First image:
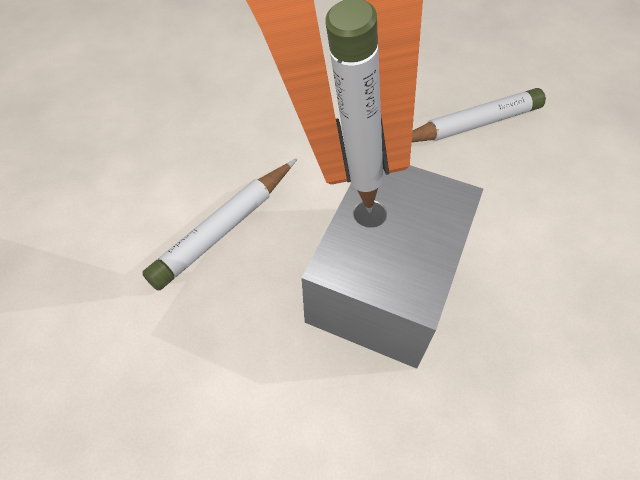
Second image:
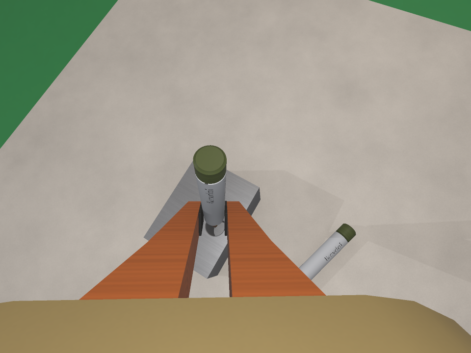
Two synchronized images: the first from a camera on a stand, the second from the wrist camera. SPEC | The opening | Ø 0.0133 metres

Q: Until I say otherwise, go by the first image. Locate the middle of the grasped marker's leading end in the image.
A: (369, 211)

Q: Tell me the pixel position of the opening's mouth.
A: (370, 213)

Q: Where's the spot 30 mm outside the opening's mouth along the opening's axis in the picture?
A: (376, 164)

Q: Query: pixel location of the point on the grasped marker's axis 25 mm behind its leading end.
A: (366, 180)

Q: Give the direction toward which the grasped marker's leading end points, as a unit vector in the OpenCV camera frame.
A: [0.13, 0.41, 0.90]

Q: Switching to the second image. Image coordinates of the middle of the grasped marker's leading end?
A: (215, 227)

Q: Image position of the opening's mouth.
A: (215, 226)

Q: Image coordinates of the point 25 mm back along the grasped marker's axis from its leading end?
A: (214, 216)

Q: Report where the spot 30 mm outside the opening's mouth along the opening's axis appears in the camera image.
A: (206, 220)

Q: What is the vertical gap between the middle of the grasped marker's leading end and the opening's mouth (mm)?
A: 0.3

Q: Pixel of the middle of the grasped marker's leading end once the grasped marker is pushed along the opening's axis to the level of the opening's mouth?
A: (215, 227)

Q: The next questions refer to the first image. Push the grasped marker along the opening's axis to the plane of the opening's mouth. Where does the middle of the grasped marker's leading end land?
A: (369, 212)

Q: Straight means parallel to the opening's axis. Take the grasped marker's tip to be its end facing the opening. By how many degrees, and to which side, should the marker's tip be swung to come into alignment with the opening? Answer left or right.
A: 6 degrees, left

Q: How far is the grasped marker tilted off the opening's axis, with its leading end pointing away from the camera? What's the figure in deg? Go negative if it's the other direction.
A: 10

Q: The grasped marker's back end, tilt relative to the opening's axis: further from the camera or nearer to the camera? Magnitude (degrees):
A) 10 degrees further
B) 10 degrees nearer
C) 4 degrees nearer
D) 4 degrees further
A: B
